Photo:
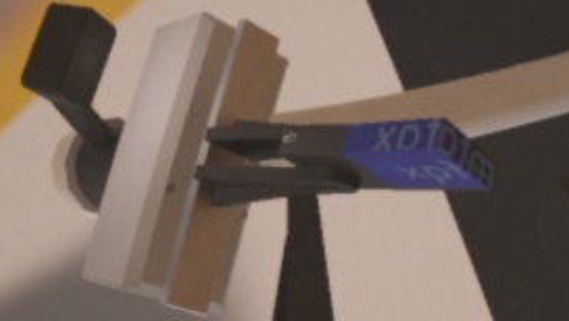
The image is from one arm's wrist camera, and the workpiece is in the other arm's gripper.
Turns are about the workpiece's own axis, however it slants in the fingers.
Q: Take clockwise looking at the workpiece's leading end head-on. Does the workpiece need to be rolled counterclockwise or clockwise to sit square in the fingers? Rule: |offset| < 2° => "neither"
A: counterclockwise
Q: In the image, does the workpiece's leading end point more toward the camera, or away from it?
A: toward
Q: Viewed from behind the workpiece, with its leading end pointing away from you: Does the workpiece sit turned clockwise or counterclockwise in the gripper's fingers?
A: counterclockwise
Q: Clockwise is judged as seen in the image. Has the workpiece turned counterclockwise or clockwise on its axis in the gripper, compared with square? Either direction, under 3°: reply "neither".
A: clockwise
